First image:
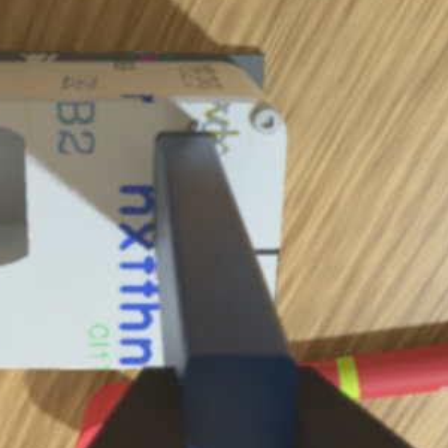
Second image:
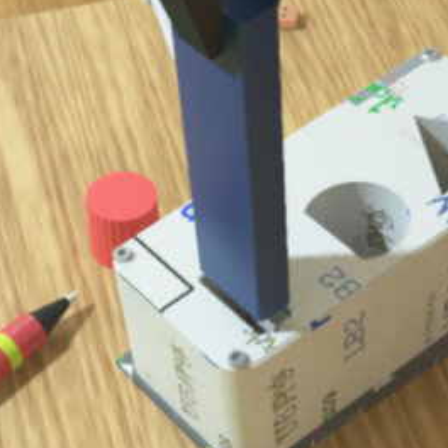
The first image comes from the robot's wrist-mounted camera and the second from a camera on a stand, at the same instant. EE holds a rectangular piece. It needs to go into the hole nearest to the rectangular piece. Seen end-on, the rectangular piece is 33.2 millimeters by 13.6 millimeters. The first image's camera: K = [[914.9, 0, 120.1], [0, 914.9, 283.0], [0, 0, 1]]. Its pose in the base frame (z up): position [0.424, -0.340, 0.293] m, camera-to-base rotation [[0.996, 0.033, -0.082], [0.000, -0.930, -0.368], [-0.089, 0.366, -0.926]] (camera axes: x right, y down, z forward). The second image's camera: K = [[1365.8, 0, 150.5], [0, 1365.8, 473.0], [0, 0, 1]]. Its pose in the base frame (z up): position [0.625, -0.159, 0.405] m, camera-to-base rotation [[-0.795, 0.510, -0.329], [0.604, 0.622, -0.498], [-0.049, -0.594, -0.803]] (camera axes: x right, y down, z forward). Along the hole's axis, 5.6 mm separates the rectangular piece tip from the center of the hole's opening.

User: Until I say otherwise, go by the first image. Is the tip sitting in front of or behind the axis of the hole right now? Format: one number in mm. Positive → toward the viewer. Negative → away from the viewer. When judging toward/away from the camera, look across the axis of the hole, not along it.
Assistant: +0.1
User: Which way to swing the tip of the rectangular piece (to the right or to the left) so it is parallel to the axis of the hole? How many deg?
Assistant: left, 0.4°
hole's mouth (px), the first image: [183, 197]
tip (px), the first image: [184, 203]
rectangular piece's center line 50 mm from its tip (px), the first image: [198, 278]
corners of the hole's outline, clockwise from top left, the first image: [156, 131], [213, 131], [208, 261], [154, 260]
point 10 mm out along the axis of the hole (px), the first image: [185, 209]
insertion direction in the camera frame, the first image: [0.00, -0.37, 0.93]
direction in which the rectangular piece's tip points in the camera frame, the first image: [0.01, -0.37, 0.93]
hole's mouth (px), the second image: [245, 295]
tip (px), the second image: [244, 284]
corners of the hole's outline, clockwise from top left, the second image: [197, 278], [229, 257], [293, 312], [261, 335]
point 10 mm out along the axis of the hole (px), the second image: [243, 275]
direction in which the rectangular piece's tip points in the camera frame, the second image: [0.11, 0.55, 0.83]
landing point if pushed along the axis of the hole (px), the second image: [245, 295]
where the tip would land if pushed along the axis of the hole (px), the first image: [183, 197]
